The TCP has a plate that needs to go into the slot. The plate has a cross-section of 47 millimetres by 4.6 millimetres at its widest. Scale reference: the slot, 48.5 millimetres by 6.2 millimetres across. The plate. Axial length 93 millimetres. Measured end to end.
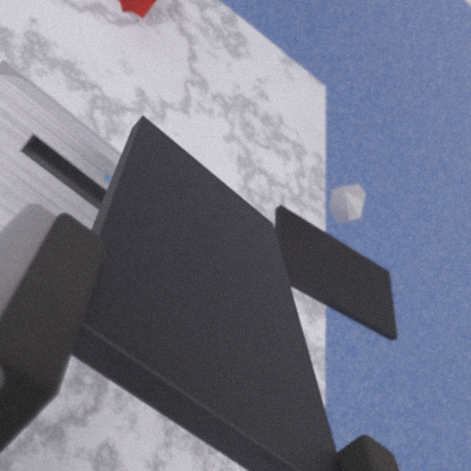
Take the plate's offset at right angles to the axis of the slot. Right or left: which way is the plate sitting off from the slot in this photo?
right
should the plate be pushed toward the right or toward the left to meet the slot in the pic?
toward the left
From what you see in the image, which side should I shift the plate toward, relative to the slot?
The left
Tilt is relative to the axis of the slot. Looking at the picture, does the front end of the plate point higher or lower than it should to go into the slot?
higher
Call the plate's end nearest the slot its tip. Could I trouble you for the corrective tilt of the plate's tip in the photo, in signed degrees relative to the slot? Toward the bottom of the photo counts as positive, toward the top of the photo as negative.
+11°
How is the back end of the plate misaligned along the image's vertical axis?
Tilted down
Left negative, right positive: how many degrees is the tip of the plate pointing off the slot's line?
9°
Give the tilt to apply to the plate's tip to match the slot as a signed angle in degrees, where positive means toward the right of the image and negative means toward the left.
-9°
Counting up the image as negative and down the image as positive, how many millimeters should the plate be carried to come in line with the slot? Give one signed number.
+8 mm
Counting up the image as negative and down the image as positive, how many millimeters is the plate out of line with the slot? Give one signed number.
-8 mm
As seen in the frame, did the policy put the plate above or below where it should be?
Above
